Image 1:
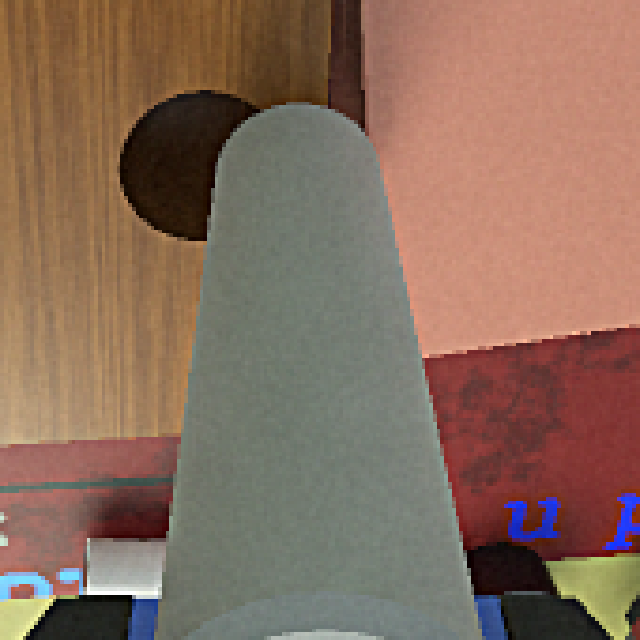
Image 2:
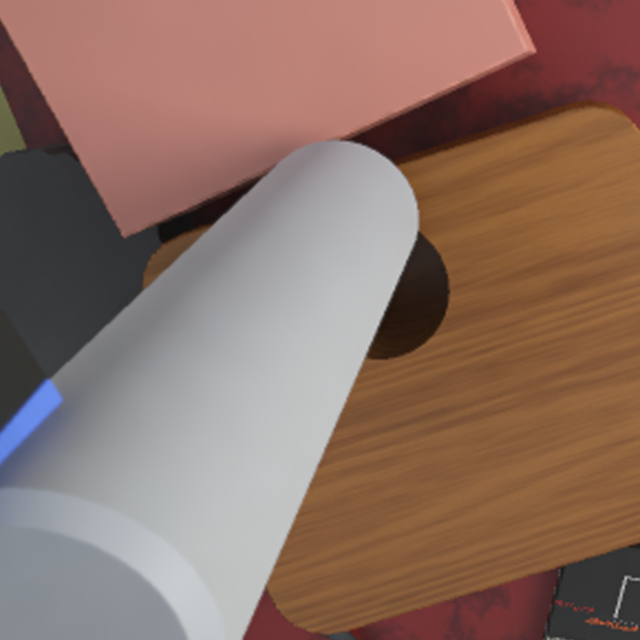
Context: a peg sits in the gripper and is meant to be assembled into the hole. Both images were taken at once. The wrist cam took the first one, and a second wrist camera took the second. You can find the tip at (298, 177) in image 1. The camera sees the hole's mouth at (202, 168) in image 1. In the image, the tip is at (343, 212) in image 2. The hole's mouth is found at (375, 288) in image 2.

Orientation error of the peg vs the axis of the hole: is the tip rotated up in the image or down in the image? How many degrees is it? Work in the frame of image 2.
up, 9.1 degrees
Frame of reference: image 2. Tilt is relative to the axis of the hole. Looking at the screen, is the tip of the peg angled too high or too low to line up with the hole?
Too high
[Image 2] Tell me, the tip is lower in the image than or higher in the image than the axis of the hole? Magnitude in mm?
higher, 16.0 mm
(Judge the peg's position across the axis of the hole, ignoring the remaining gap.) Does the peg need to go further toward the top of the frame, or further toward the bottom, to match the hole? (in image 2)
Further toward the bottom
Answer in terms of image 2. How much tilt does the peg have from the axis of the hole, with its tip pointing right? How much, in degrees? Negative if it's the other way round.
-0.6
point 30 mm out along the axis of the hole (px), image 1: (220, 252)
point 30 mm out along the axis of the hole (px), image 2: (338, 330)
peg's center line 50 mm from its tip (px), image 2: (267, 321)
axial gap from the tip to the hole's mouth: 3.8 mm
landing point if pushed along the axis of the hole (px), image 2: (347, 209)
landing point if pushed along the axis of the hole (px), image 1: (294, 168)
